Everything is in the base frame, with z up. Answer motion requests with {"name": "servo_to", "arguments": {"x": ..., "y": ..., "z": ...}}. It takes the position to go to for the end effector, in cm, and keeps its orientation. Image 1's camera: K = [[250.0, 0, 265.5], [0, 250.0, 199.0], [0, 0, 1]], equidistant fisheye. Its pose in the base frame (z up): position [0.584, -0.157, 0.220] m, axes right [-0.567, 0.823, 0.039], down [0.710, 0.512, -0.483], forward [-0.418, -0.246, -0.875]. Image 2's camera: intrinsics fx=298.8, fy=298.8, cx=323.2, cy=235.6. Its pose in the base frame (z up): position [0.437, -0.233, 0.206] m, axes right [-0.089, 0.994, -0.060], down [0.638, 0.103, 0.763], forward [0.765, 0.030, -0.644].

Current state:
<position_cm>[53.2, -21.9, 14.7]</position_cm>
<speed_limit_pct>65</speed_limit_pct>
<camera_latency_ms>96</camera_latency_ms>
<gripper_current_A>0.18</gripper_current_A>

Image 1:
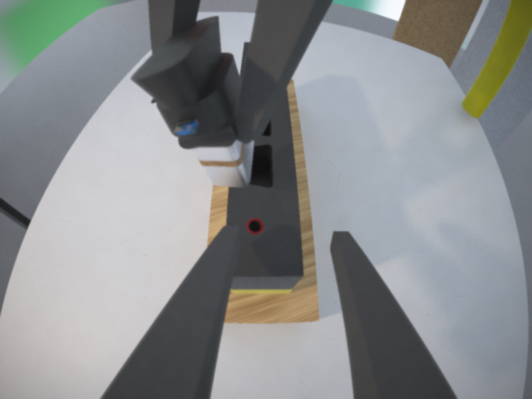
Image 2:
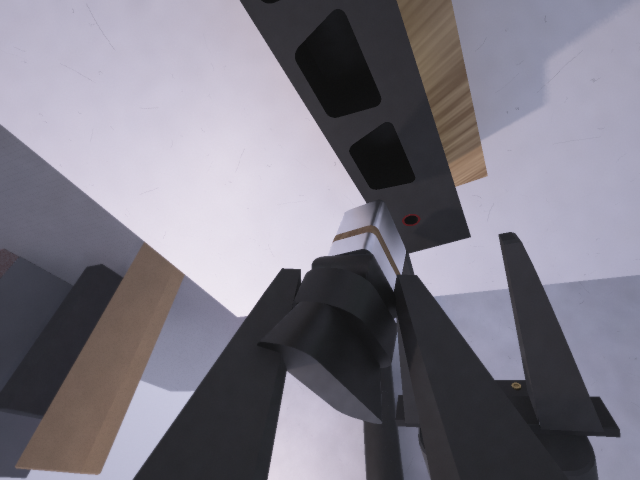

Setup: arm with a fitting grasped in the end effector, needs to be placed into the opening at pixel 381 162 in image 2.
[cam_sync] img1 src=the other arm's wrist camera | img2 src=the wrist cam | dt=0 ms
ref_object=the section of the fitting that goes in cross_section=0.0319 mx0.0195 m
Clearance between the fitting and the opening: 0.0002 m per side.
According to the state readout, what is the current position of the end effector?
[53.2, -21.9, 14.7]

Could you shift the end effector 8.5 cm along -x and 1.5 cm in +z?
{"name": "servo_to", "arguments": {"x": 44.7, "y": -21.9, "z": 16.2}}

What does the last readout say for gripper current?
0.18 A

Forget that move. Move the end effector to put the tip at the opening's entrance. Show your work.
Now at [53.2, -21.9, 14.7]
Move by [-1.9, 0.0, -2.1]
x: 53.2 - 1.9 = 51.3
y: -21.9 + 0.0 = -21.9
z: 14.7 - 2.1 = 12.6
Answer: {"name": "servo_to", "arguments": {"x": 51.3, "y": -21.9, "z": 12.6}}
